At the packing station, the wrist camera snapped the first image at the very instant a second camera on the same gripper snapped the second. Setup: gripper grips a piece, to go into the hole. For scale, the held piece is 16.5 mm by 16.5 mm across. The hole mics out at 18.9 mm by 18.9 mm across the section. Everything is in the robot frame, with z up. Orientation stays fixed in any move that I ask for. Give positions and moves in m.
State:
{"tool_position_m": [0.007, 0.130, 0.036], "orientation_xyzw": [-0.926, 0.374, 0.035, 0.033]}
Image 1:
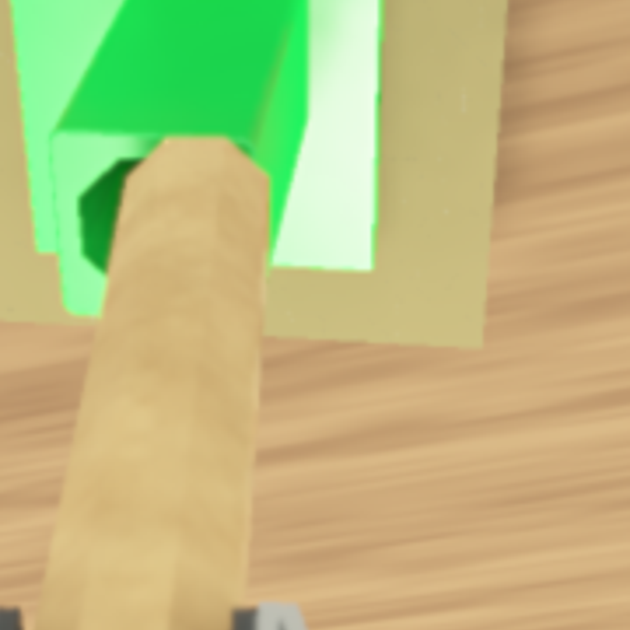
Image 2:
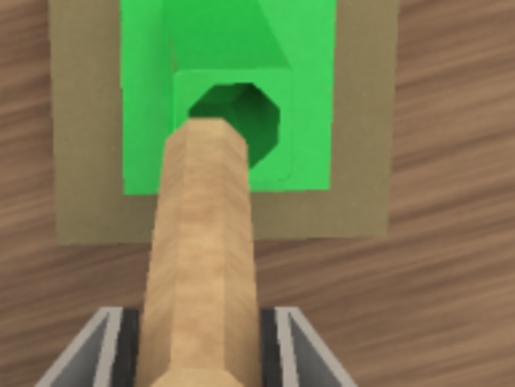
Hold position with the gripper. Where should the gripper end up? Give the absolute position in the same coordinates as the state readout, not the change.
[0.007, 0.130, 0.036]
